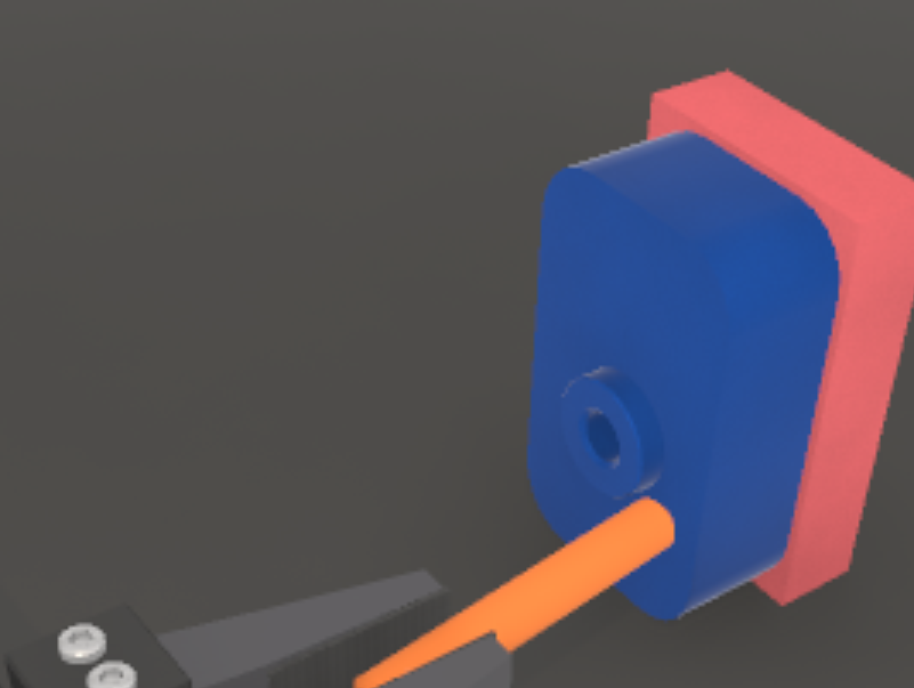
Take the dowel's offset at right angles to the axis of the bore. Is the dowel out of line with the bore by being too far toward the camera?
Yes
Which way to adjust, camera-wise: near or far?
Far.
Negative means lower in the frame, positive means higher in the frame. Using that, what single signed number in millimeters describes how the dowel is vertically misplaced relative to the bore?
-15.6 mm
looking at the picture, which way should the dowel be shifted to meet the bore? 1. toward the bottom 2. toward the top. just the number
2
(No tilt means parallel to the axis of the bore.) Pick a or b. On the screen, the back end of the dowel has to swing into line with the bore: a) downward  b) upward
b
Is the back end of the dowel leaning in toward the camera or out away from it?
toward
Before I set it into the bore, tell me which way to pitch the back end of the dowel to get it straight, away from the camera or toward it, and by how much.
Away from the camera by 5°
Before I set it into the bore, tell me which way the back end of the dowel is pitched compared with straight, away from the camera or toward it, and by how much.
Toward the camera by 5°
